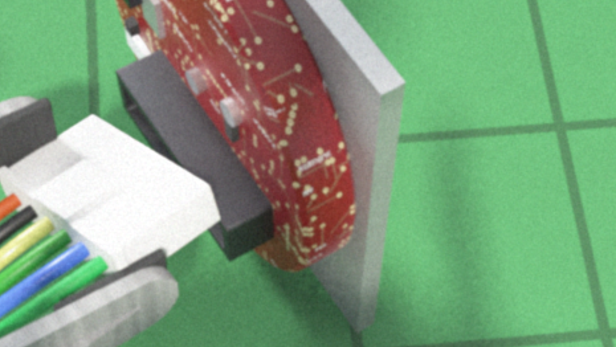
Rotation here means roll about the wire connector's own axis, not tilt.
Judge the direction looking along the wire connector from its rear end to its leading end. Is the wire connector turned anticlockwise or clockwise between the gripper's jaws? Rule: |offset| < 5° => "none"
Anticlockwise
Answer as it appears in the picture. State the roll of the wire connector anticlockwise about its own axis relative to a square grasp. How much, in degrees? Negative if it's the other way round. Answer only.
+21
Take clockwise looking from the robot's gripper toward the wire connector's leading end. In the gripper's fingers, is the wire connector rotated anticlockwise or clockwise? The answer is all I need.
Anticlockwise
